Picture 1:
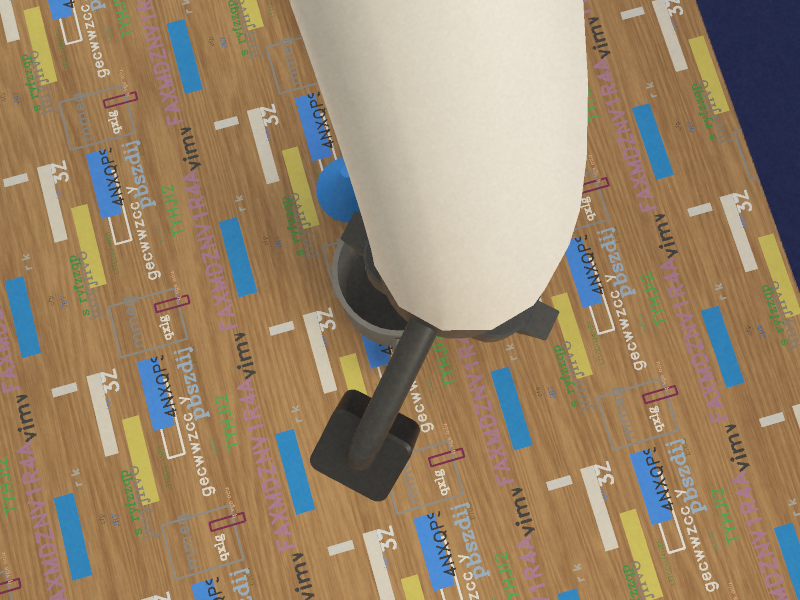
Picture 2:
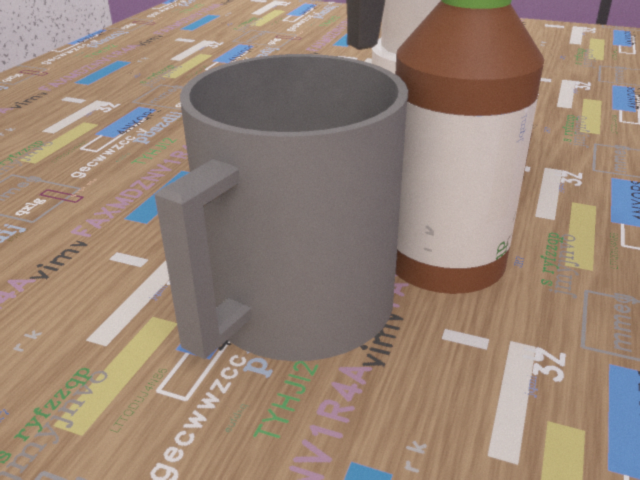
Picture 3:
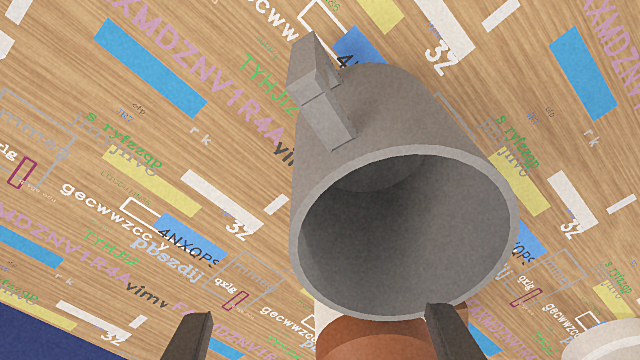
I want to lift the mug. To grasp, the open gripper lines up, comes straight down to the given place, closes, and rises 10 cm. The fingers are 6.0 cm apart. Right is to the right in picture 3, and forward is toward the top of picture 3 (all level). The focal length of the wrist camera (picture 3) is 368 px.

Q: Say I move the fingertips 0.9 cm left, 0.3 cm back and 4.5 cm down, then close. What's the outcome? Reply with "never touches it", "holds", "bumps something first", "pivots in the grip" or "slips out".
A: holds

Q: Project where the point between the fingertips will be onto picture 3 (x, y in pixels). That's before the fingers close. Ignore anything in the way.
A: [292, 221]
